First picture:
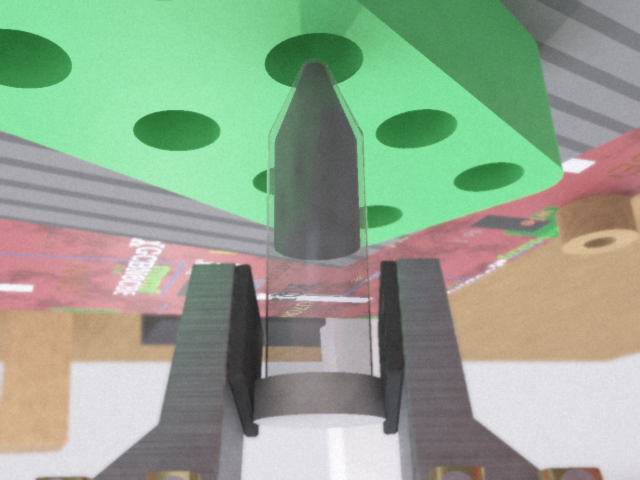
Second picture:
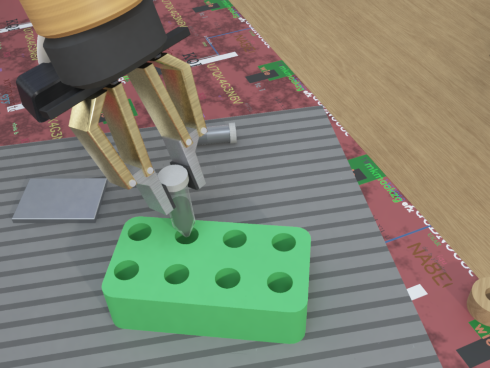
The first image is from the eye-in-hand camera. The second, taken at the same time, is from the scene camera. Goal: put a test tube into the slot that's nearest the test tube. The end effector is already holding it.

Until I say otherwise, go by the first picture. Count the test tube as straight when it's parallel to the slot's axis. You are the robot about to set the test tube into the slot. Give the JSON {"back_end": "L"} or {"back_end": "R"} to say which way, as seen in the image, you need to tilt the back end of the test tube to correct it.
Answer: {"back_end": "R"}
